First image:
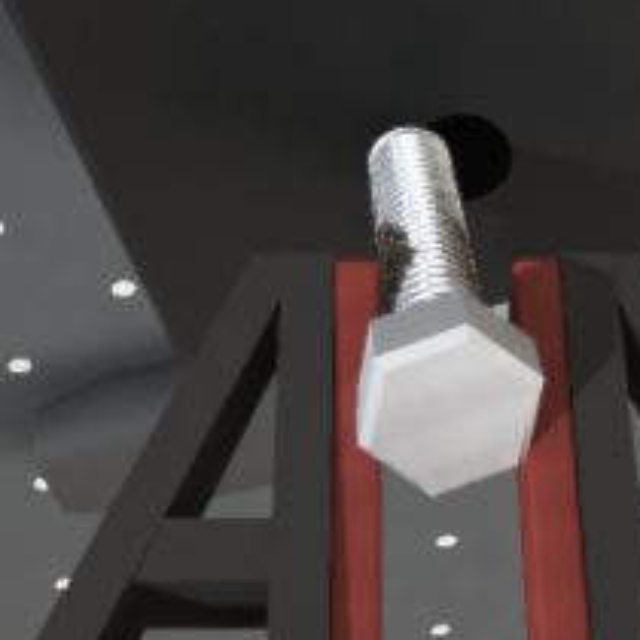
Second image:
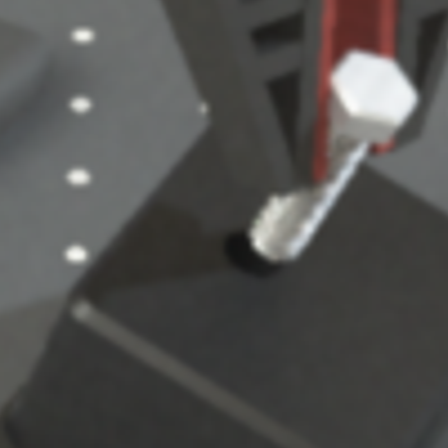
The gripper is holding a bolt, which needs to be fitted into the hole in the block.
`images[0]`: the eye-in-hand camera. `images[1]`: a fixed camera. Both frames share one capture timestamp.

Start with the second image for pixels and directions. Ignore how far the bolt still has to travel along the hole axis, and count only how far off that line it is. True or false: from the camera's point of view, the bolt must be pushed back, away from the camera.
False
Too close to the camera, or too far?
Too far.
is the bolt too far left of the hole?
no
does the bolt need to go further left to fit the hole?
yes
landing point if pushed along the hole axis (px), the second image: [274, 243]
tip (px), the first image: [409, 162]
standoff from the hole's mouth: 0.4 mm
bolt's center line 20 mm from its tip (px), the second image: [358, 110]
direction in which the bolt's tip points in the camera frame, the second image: [-0.44, 0.68, 0.58]
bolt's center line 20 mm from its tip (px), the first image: [443, 366]
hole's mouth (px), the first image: [461, 157]
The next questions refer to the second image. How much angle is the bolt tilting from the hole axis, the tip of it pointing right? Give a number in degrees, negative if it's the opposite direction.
-4
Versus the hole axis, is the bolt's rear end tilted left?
no
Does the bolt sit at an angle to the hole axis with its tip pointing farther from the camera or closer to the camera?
farther
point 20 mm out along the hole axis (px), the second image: [329, 105]
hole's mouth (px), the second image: [252, 253]
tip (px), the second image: [275, 240]
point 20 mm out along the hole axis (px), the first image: [484, 395]
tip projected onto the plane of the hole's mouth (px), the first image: [409, 159]
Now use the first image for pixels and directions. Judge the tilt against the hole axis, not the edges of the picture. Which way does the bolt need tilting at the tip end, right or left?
Right
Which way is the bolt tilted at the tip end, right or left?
Left
